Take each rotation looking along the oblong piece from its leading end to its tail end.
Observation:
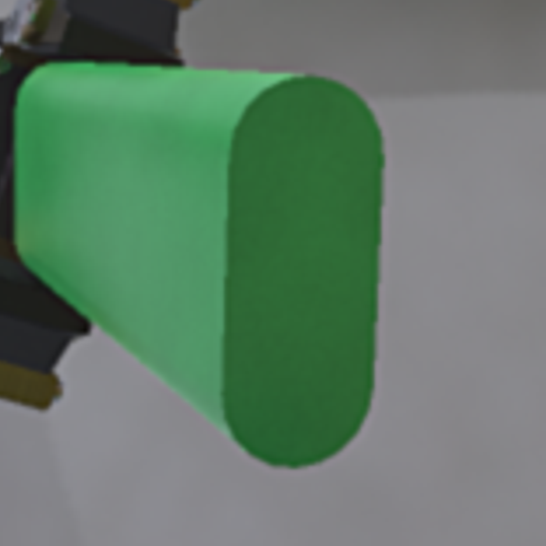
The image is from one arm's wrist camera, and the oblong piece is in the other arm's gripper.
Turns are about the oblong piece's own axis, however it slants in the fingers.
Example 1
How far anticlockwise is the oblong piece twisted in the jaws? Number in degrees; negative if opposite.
18.6
